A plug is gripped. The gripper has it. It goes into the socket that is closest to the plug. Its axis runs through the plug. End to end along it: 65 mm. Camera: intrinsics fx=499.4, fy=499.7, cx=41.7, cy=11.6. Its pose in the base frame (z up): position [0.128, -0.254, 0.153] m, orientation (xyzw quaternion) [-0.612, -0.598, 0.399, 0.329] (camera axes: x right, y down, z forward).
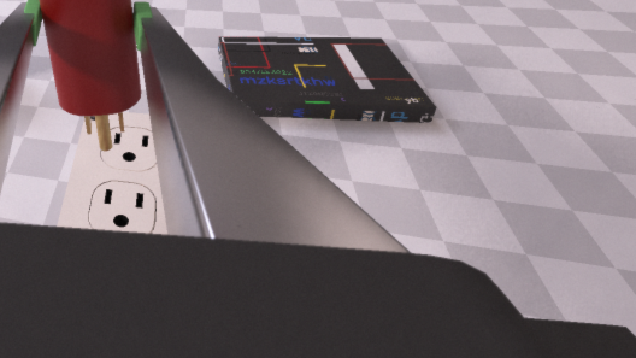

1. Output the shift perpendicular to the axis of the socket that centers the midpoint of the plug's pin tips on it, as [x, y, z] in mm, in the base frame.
[5.4, 5.0, 0.0]

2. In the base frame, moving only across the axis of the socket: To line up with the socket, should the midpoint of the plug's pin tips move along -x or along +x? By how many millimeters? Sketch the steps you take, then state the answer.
Move right ≈ 5.4 mm, along [0.06, 1.00, 0.00]
Move to the far side ≈ -5.1 mm, along [-1.00, 0.06, 0.00]
x: 5.4 × 0.06 + -5.1 × -1.0 = 5.4 mm
Answer: +x, 5.4 mm

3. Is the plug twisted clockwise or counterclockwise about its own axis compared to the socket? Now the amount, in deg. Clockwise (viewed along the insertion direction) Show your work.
Across its bottom, its midline runs from (87, 138) to (124, 136)
Matched to the socket, that would run from (87, 136) to (124, 137)
So it's rolled about 9° counterclockwise
Answer: Counterclockwise, 9°

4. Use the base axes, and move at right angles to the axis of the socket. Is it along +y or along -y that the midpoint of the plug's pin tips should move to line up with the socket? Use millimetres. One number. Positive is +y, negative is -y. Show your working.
Move right ≈ 5.4 mm, along [0.06, 1.00, 0.00]
Move to the far side ≈ -5.1 mm, along [-1.00, 0.06, 0.00]
y: 5.4 × 1.0 + -5.1 × 0.06 = 5.1 mm
Answer: +5.1

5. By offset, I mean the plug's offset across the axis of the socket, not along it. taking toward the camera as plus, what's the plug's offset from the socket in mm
-5.1 mm

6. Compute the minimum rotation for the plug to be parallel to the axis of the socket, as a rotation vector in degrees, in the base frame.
[-5, 3, 0]

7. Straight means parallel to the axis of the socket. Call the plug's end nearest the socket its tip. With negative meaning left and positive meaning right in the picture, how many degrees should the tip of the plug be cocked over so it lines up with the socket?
-5°

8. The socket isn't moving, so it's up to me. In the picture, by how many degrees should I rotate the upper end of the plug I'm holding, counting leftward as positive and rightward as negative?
-5°

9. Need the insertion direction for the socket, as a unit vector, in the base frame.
[0.00, 0.00, -1.00]

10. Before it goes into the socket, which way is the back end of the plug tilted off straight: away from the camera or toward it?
The back end is tilted 3° away from the camera.

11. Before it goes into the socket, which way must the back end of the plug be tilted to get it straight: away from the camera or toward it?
The back end must be tilted 3° toward the camera.
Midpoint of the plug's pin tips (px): (106, 137)
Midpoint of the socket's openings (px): (122, 208)
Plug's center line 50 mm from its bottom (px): (88, 19)
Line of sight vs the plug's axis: 51°
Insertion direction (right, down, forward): [0.09, 0.88, 0.46]
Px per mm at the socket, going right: 2.5
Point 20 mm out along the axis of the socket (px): (121, 171)
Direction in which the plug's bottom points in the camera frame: [0.17, 0.90, 0.40]
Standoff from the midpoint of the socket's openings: 32.6 mm
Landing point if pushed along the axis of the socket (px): (108, 198)
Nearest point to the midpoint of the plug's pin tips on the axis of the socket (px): (120, 146)
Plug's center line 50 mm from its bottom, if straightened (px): (100, 22)
